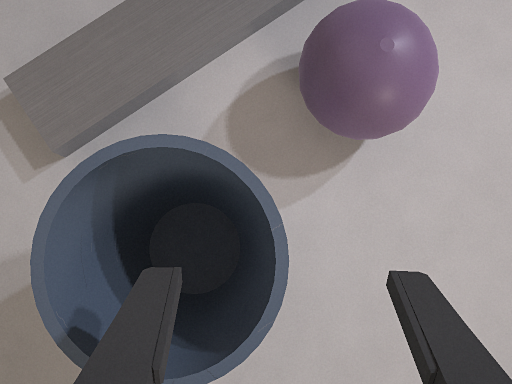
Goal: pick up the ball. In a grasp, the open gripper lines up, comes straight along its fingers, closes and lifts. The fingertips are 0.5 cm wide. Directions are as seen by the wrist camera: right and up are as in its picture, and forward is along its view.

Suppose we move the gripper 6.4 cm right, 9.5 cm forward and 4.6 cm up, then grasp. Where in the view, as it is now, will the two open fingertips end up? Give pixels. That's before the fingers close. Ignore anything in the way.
(359, 133) and (469, 135)

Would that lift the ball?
No

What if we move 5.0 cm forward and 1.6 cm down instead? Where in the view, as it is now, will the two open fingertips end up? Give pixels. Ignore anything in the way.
(205, 295) and (346, 297)
